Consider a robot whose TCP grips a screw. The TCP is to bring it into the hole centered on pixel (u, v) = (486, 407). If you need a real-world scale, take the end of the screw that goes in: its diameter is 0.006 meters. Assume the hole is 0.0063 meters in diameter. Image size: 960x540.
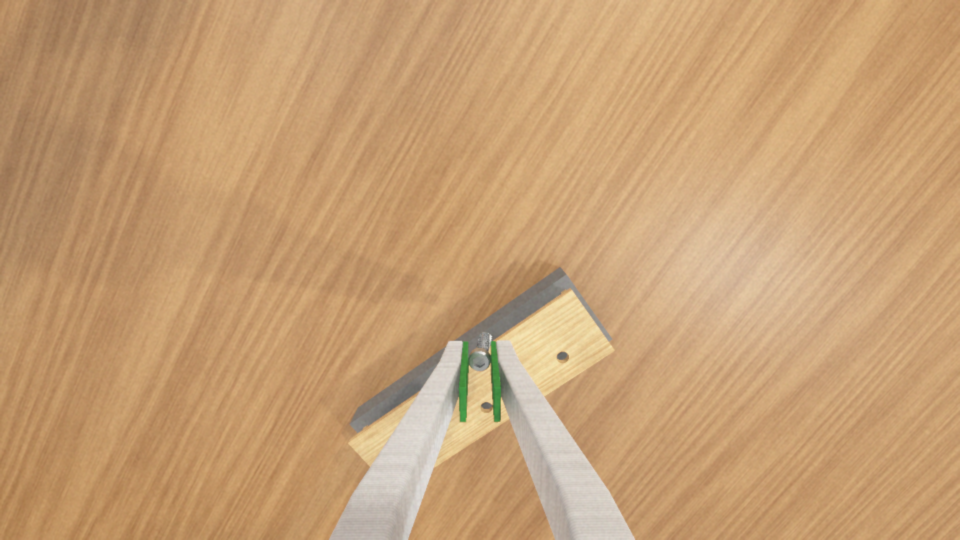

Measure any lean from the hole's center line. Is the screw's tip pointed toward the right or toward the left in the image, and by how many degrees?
Toward the right, 7°

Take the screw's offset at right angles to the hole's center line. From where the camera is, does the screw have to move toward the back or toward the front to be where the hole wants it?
back

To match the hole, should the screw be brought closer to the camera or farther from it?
Farther

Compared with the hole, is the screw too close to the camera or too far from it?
Too close
